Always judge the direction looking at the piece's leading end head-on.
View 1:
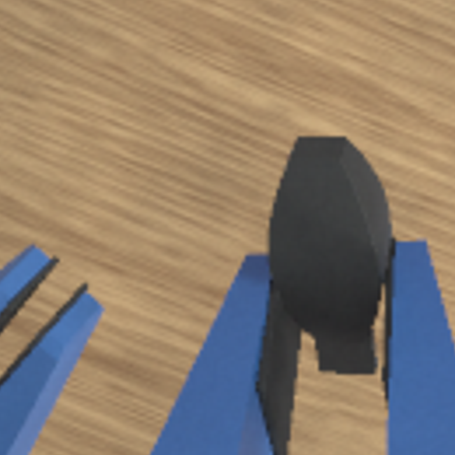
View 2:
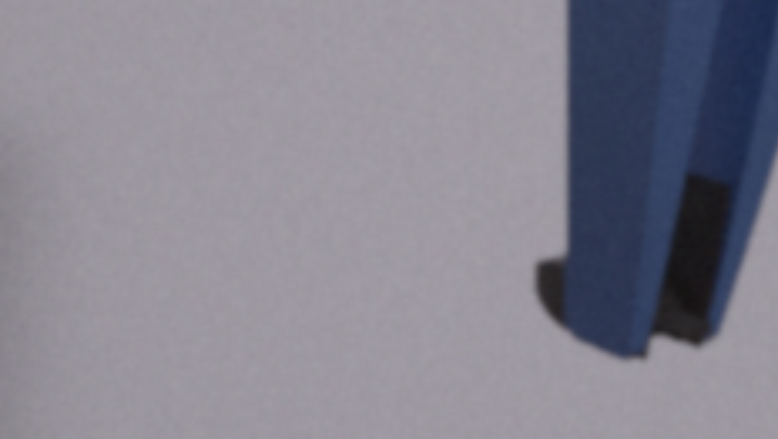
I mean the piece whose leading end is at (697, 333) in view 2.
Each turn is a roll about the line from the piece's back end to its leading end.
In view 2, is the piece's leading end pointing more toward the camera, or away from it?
toward

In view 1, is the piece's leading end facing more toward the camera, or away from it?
away

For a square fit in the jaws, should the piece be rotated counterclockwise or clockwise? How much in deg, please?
5.9° clockwise
